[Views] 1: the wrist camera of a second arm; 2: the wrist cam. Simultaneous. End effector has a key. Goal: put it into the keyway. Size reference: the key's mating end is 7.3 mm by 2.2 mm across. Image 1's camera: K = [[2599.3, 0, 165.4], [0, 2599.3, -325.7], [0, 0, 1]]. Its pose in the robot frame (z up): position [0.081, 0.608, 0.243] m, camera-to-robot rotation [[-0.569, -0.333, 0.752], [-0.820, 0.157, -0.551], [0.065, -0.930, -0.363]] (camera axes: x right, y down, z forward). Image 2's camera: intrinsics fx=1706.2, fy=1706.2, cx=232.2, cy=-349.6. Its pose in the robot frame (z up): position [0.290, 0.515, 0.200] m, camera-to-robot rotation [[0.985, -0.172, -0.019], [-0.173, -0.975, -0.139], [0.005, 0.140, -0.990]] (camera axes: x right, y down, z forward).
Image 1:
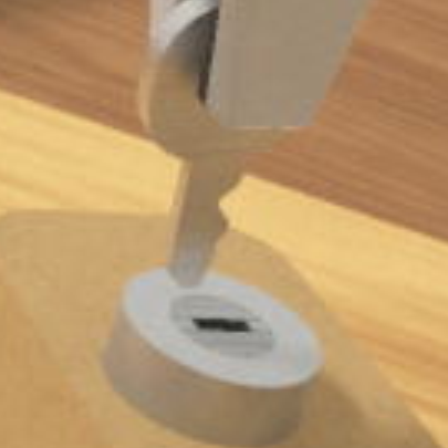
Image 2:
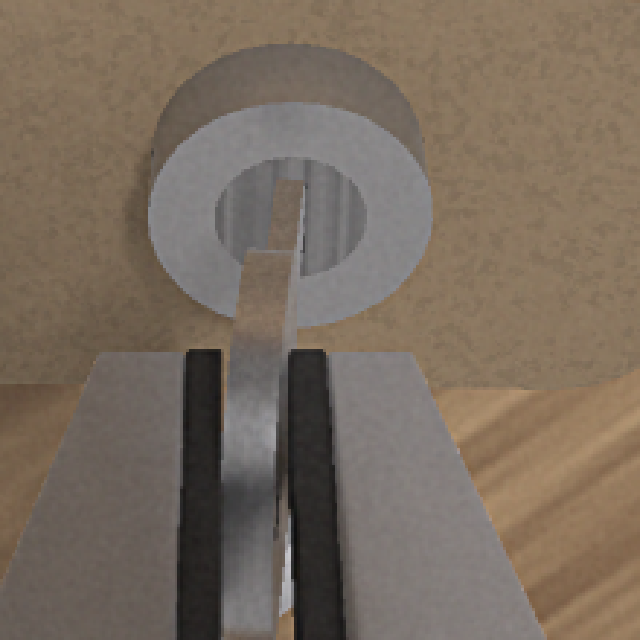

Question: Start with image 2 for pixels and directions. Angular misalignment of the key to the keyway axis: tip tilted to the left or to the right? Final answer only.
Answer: right
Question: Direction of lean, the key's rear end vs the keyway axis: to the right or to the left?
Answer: left
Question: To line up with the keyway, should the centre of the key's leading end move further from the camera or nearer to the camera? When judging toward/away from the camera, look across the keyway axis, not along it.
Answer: further
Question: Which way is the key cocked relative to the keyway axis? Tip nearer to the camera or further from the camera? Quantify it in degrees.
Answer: 11° further
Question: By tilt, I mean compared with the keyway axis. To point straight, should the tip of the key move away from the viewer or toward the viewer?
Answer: toward
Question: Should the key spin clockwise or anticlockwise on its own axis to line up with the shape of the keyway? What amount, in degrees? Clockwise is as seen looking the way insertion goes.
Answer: 1° clockwise
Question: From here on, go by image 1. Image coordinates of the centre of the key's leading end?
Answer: (187, 282)
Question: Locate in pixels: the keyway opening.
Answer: (222, 325)
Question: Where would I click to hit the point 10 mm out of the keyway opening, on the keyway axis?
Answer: (247, 252)
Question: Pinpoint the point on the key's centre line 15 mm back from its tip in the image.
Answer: (210, 178)
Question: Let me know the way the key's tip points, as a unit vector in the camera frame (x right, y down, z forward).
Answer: [-0.17, 0.89, 0.42]
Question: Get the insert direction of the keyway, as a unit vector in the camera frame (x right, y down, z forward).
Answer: [-0.29, 0.92, 0.25]
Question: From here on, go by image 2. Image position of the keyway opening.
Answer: (290, 218)
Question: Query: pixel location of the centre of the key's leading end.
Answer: (292, 201)
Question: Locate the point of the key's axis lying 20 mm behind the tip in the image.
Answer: (273, 347)
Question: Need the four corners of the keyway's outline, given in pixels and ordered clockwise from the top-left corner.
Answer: (277, 183), (306, 183), (303, 253), (274, 252)
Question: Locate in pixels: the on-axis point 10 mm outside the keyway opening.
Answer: (294, 303)
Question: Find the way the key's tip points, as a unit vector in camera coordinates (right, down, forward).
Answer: [0.10, -0.21, 0.97]
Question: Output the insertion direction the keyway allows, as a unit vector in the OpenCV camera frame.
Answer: [0.00, -0.39, 0.92]
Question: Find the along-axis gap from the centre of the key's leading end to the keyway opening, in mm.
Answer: 5.8
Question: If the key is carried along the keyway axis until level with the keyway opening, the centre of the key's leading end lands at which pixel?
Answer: (289, 155)
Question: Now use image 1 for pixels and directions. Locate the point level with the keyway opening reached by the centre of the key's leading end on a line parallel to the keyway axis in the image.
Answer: (173, 325)
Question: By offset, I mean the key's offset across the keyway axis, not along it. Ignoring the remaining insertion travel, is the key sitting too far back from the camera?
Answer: No.
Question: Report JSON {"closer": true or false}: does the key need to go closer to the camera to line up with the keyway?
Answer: {"closer": false}
